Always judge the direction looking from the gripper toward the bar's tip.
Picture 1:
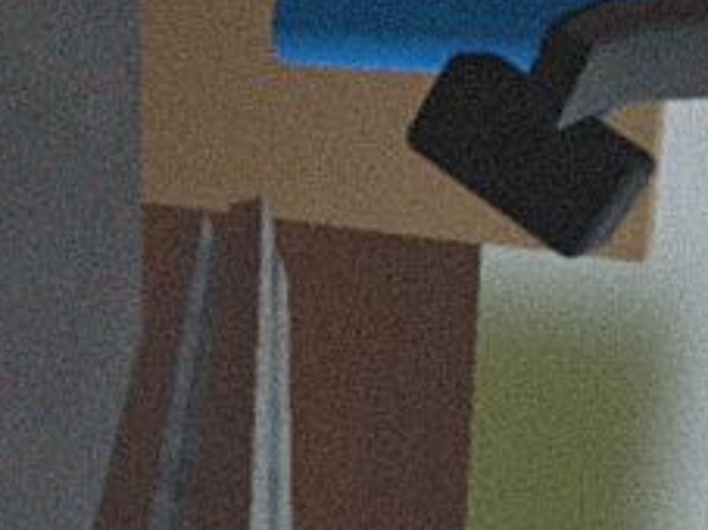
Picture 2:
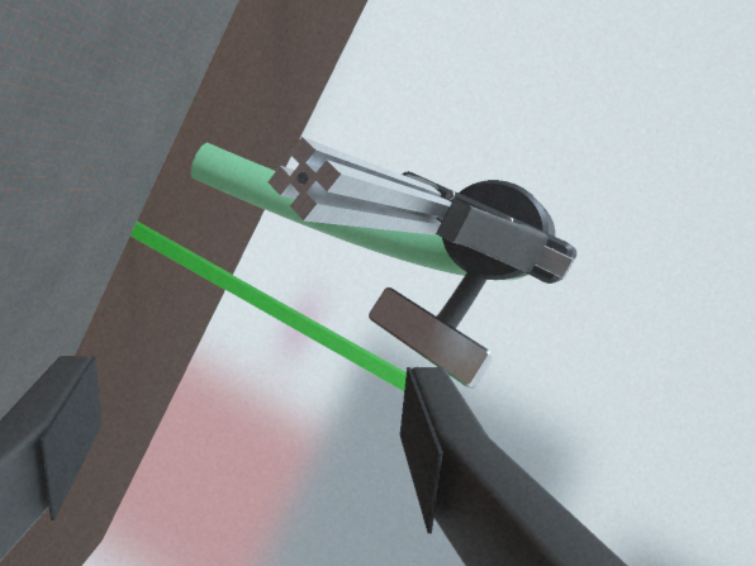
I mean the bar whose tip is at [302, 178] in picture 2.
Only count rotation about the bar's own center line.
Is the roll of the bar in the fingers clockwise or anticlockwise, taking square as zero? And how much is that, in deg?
15.7° anticlockwise
